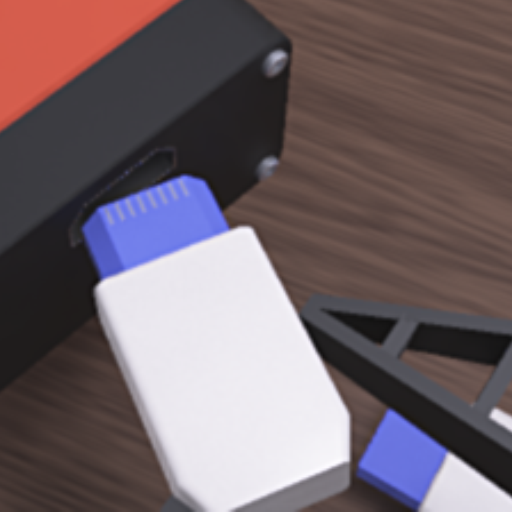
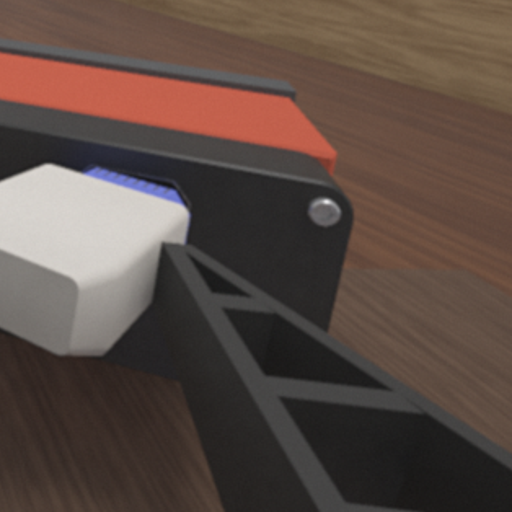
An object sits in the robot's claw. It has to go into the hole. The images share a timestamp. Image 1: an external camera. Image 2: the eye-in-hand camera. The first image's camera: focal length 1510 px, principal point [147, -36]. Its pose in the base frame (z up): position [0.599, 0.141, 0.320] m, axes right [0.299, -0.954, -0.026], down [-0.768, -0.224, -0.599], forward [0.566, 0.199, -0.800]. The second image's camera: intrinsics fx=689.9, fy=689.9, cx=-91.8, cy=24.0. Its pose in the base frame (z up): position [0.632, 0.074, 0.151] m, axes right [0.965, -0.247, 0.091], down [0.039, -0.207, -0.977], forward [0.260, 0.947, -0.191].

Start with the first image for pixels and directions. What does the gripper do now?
Swing the object's rear end 16° right and 12° farther from the camera, pivoting on its leading end. Shift the object 0.7 mm left and 1.1 mm farther from the camera. Then slide it straight in.
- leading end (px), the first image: [143, 206]
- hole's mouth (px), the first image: [123, 191]
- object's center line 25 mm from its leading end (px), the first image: [202, 330]
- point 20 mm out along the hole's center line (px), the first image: [203, 273]
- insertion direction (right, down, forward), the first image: [-0.65, -0.59, 0.47]
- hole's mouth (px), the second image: [128, 197]
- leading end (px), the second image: [131, 201]
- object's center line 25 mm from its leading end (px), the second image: [83, 232]
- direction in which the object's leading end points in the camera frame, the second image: [0.58, 0.01, 0.81]
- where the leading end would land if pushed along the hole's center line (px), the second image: [131, 191]
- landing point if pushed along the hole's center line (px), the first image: [124, 186]
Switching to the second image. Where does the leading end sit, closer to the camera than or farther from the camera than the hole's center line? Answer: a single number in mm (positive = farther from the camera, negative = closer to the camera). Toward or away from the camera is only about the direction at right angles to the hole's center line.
-1.2
